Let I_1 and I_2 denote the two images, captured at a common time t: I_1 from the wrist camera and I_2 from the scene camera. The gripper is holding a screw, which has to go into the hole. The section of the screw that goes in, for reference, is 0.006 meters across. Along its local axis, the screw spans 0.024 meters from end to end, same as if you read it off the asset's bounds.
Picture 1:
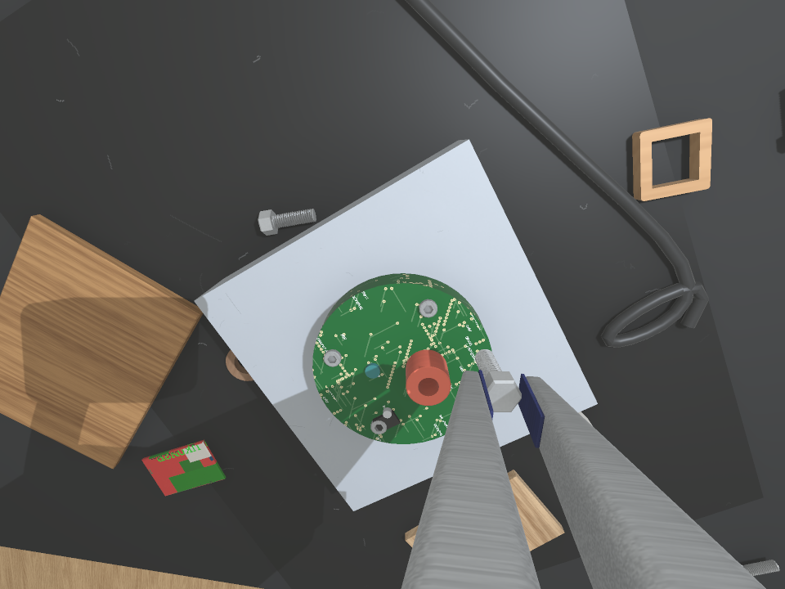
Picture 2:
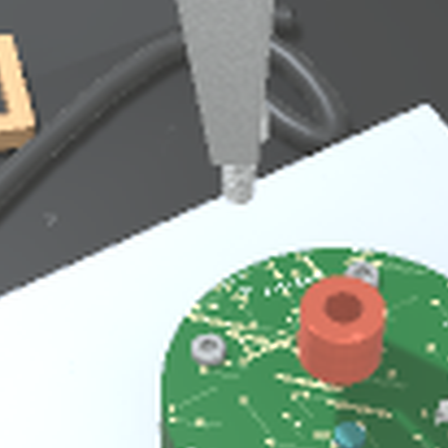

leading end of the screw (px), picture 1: (484, 357)
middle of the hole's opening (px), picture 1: (428, 387)
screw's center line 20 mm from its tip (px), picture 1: (499, 390)
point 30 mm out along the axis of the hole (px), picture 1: (434, 441)
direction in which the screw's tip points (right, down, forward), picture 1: [-0.01, -0.31, 0.95]
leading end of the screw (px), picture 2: (239, 193)
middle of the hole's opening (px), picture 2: (343, 307)
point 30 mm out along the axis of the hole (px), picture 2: (353, 206)
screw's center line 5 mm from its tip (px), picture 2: (239, 176)
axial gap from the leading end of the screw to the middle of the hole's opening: 15 mm
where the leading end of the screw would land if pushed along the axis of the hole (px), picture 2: (236, 243)
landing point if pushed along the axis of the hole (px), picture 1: (476, 337)

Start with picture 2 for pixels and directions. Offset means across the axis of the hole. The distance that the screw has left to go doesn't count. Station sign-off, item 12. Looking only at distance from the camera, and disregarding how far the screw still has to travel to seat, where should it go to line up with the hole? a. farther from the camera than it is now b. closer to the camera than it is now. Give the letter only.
b

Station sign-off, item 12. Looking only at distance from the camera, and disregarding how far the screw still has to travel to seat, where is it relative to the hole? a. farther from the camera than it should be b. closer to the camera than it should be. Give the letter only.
a

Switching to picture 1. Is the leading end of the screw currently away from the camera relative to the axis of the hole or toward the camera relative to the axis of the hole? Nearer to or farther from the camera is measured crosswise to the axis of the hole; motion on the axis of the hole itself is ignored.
toward

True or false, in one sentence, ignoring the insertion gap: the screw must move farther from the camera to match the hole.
True, it must move farther from the camera.
